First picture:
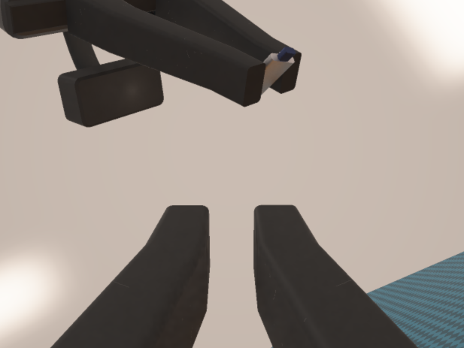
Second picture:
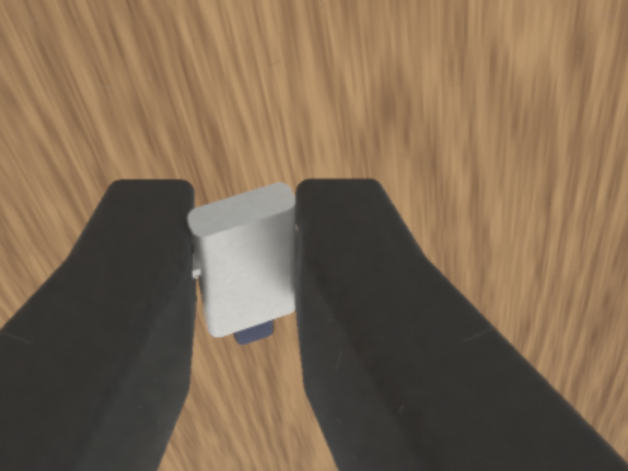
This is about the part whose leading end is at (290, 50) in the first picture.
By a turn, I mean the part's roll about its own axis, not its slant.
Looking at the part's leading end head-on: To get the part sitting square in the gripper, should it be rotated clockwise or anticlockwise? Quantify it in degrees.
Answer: 19° anticlockwise
